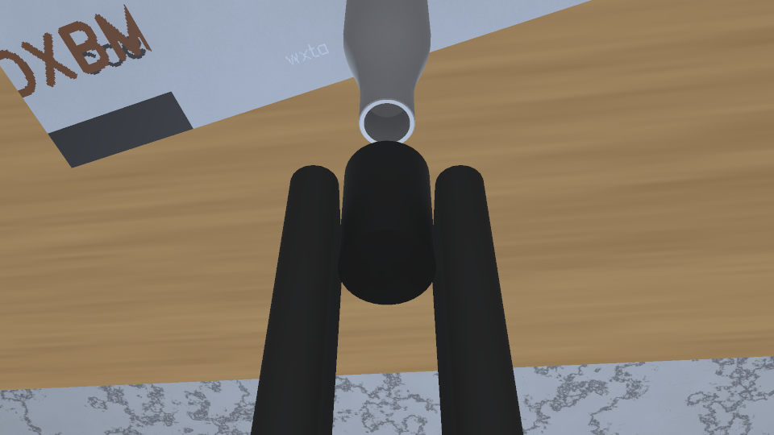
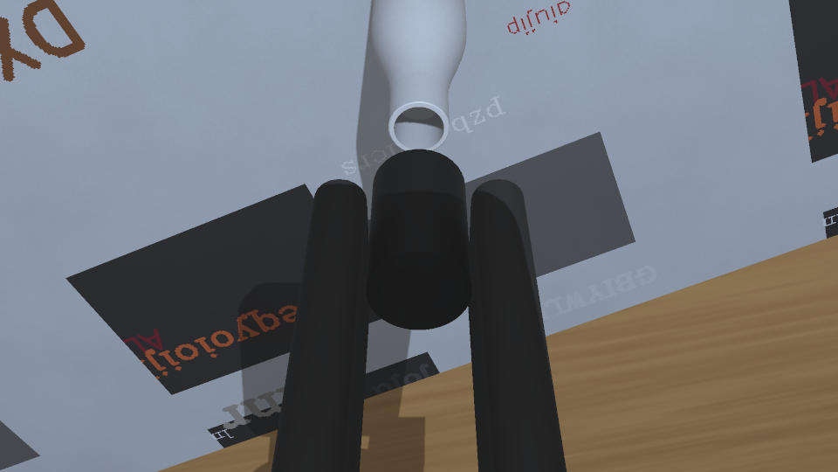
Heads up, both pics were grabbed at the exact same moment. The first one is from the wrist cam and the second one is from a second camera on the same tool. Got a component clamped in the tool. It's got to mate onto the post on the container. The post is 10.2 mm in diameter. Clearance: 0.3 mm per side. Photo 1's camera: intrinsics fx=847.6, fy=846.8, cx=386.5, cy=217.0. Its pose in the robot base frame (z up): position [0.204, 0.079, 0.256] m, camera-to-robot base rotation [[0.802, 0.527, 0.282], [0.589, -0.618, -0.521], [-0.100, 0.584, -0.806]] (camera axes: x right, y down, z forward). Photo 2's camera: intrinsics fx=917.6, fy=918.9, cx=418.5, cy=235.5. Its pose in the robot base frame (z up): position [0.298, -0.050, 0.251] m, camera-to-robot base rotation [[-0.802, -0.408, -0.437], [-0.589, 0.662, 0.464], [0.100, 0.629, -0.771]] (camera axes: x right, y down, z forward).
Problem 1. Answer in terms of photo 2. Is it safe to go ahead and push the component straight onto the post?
Yes. It's lined up and straight, so push it straight on.
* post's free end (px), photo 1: (387, 123)
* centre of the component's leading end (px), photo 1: (386, 176)
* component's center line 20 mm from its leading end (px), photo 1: (386, 251)
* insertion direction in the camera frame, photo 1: [0.00, -0.59, 0.80]
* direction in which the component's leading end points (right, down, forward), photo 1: [0.00, -0.59, 0.80]
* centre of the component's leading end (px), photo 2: (419, 186)
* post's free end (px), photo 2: (418, 128)
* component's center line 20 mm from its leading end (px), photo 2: (419, 273)
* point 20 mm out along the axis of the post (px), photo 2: (418, 200)
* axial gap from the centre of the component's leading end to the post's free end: 16.8 mm
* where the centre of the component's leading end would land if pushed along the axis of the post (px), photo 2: (419, 127)
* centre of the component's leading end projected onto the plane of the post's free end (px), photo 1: (386, 124)
